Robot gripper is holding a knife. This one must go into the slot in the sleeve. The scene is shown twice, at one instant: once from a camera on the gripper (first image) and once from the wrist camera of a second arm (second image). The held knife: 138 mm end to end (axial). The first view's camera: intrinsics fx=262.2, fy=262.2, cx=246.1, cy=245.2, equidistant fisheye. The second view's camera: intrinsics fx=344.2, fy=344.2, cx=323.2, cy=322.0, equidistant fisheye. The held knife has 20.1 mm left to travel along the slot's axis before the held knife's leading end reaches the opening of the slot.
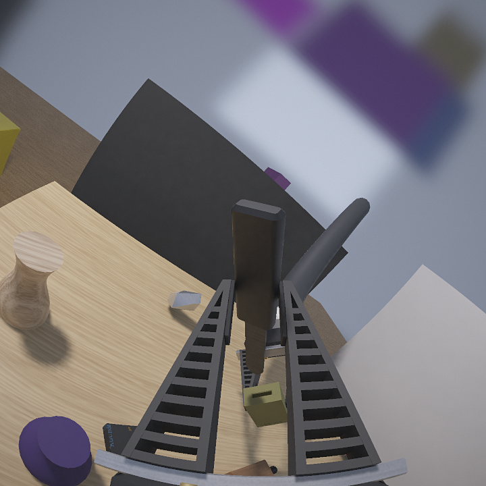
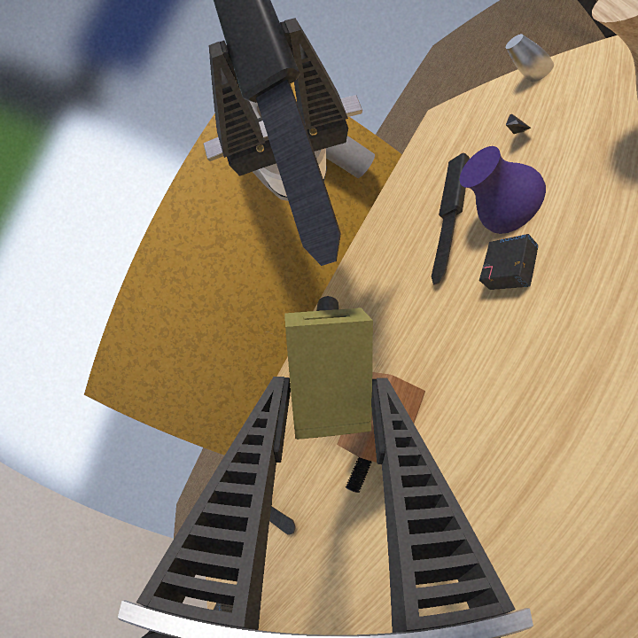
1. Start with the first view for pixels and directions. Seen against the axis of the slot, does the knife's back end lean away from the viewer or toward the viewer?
toward

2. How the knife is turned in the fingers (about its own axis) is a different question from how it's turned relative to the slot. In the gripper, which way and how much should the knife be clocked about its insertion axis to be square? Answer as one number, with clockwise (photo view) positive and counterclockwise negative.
-25.9°

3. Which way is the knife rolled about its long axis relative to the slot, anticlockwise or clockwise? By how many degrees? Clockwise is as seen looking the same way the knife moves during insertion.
clockwise, 31.9°

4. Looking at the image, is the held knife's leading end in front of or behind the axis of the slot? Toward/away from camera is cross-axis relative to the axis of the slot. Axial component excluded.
behind

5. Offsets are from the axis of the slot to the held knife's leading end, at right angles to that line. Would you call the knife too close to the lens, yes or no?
No

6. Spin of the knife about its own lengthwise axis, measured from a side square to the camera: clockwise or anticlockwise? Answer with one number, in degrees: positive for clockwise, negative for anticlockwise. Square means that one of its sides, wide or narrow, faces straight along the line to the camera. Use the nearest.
25.9

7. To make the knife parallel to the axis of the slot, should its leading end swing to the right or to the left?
right

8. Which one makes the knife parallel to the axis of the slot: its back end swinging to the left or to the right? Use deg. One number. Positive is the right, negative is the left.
-10.9
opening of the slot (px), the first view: (261, 394)
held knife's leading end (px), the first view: (254, 373)
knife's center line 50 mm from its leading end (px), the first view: (255, 337)
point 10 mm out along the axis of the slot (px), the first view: (258, 388)
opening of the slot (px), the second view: (326, 316)
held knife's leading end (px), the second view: (328, 263)
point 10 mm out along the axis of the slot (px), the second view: (325, 289)
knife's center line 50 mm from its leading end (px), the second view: (284, 127)
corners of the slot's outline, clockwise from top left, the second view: (304, 316), (346, 313), (348, 316), (305, 319)
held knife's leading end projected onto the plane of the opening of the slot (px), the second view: (331, 322)
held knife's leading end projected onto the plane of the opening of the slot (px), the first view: (260, 386)
